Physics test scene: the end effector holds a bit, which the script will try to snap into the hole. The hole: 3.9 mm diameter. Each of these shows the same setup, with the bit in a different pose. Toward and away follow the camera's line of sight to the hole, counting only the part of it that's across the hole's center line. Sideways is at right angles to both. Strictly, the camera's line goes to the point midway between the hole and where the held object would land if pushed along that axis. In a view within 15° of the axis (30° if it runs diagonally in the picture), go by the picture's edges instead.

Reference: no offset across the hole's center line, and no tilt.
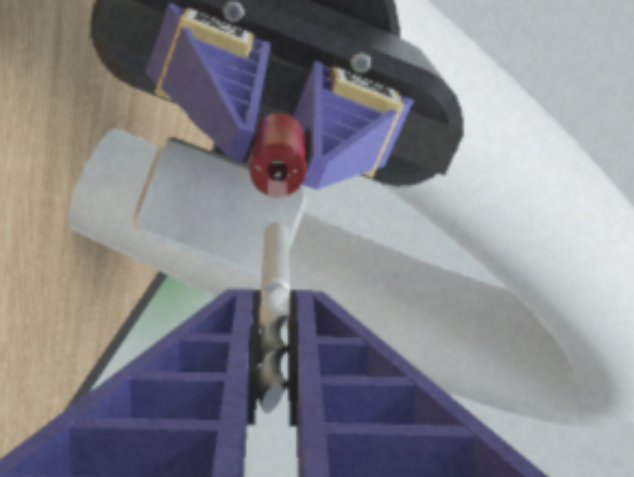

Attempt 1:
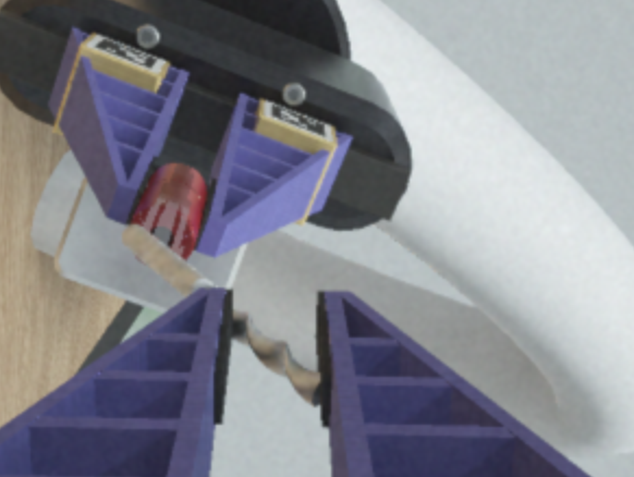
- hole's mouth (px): [161, 238]

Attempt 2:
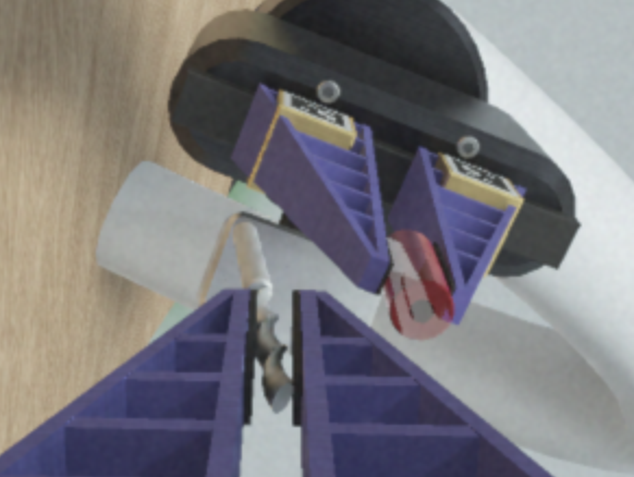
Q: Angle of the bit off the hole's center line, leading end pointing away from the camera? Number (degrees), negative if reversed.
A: -1
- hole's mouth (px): [422, 311]

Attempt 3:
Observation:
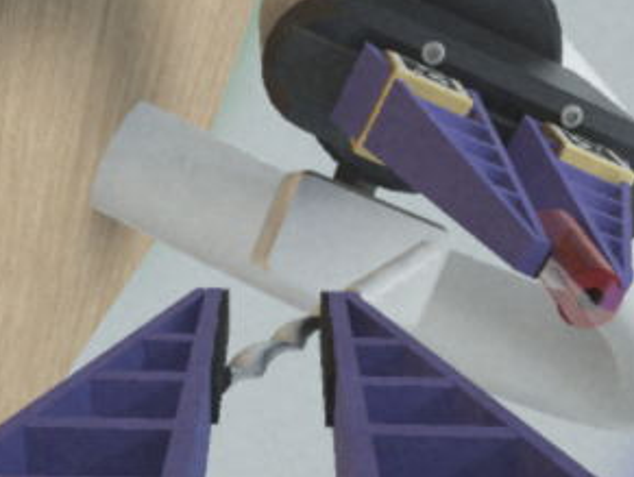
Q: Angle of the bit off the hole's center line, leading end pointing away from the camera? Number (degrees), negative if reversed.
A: 22
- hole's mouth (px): [591, 299]

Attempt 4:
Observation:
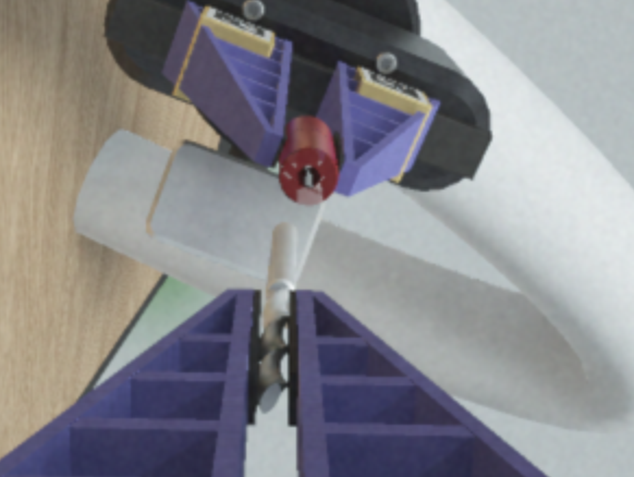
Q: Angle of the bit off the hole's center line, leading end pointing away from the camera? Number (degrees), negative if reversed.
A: 0
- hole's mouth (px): [308, 177]

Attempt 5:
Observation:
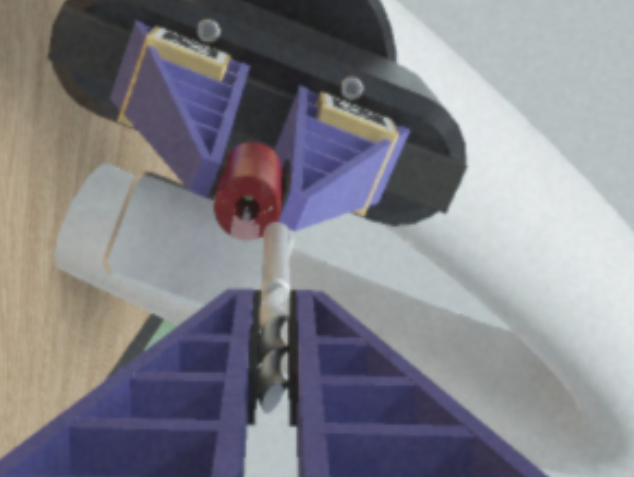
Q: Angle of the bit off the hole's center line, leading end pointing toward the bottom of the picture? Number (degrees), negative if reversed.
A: -2
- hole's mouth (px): [247, 208]

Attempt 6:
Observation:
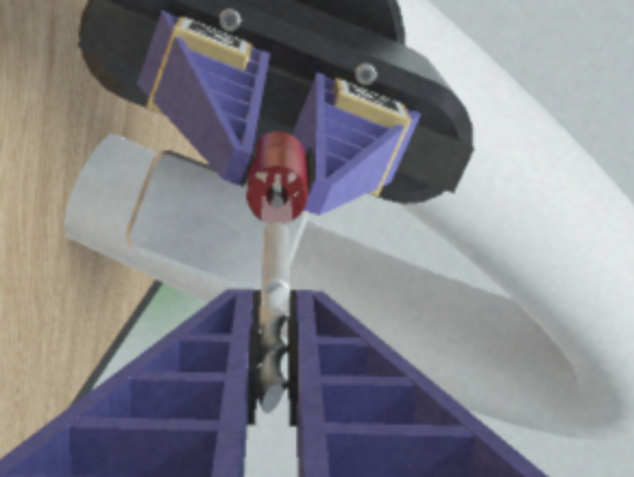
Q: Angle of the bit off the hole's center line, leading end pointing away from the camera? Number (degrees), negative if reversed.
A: 0
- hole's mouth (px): [277, 196]
